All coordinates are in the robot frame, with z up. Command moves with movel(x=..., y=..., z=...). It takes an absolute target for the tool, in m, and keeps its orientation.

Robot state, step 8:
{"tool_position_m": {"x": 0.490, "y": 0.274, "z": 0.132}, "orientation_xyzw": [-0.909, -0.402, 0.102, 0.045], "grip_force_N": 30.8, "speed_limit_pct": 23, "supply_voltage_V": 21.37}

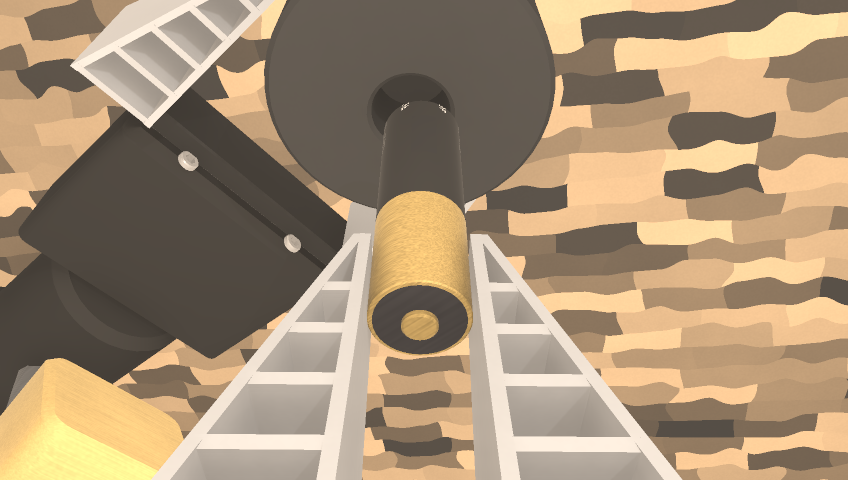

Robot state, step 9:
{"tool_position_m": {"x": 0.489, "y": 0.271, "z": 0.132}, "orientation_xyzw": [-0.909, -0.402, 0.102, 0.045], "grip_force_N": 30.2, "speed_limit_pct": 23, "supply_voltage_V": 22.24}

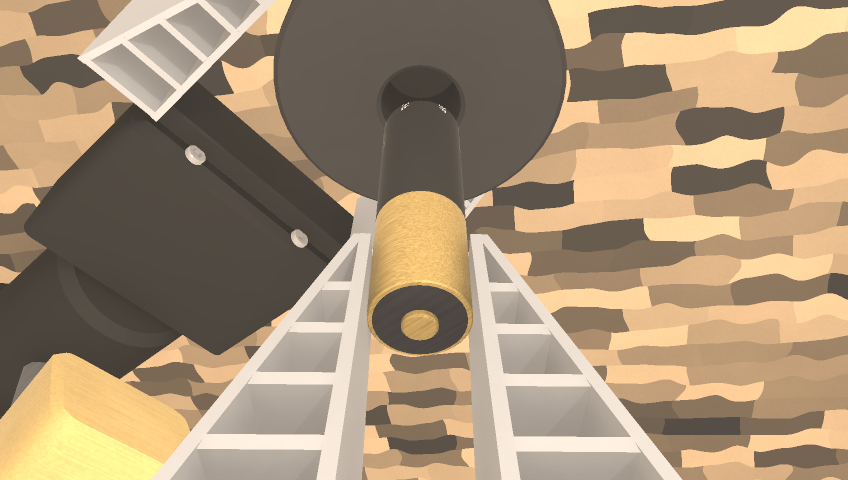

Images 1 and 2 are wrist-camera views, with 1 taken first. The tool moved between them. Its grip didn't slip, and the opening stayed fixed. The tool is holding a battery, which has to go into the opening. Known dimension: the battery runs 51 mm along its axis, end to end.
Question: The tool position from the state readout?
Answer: {"x": 0.489, "y": 0.271, "z": 0.132}
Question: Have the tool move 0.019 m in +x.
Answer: movel(x=0.508, y=0.271, z=0.132)
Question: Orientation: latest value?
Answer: [-0.909, -0.402, 0.102, 0.045]
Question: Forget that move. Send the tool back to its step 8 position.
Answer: movel(x=0.490, y=0.274, z=0.132)
